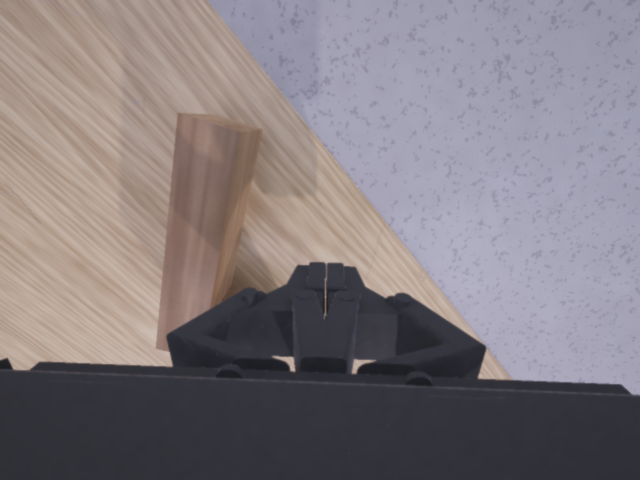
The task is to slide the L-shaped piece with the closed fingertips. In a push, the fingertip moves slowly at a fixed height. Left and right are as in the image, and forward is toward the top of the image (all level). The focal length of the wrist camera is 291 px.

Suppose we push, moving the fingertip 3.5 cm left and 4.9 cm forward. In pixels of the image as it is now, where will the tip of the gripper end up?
(207, 141)

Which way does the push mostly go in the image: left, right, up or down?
up

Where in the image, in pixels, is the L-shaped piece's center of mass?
(217, 262)

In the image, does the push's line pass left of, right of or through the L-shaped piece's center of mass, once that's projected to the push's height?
Right of it

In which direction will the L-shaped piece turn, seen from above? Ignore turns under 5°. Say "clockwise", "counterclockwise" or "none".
counterclockwise

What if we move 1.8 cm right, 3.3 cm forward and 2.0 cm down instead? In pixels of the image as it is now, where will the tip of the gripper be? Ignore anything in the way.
(373, 182)

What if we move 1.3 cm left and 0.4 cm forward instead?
(290, 273)

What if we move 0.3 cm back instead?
(325, 292)
